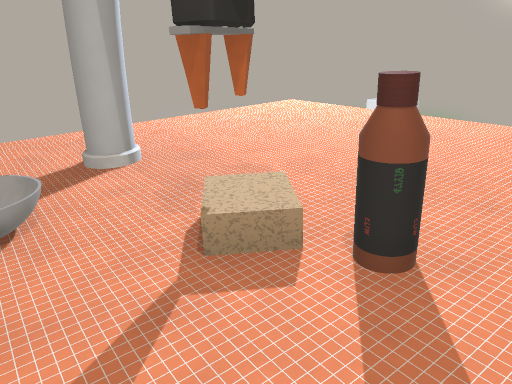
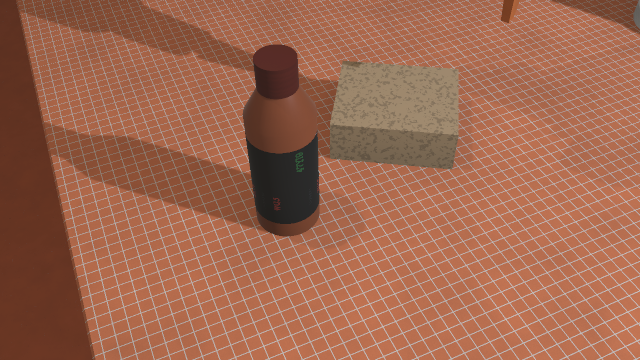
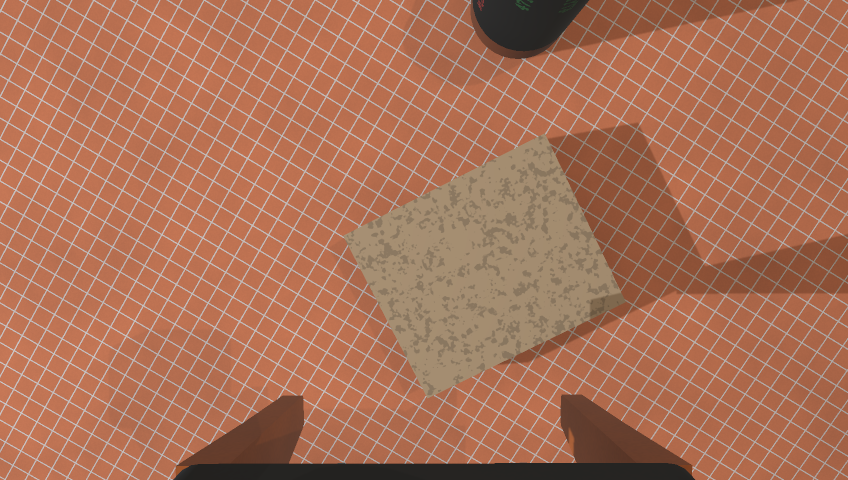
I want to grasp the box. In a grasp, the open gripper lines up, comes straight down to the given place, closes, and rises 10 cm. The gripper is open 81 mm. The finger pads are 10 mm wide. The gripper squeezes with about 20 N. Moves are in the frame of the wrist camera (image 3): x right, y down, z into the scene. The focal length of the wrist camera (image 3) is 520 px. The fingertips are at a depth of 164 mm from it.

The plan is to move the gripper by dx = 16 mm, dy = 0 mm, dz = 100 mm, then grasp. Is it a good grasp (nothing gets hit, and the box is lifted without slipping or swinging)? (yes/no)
no
